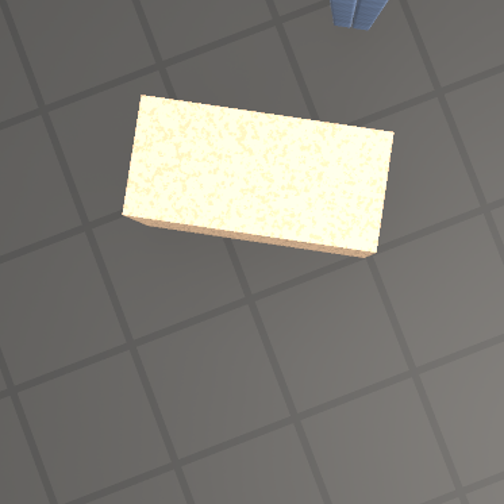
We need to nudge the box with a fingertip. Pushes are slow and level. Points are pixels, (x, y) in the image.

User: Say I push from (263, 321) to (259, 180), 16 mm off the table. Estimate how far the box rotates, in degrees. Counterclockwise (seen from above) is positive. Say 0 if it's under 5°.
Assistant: 0

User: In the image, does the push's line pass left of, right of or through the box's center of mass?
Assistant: Through it

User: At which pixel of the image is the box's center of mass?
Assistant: (261, 182)

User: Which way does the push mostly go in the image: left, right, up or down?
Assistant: up
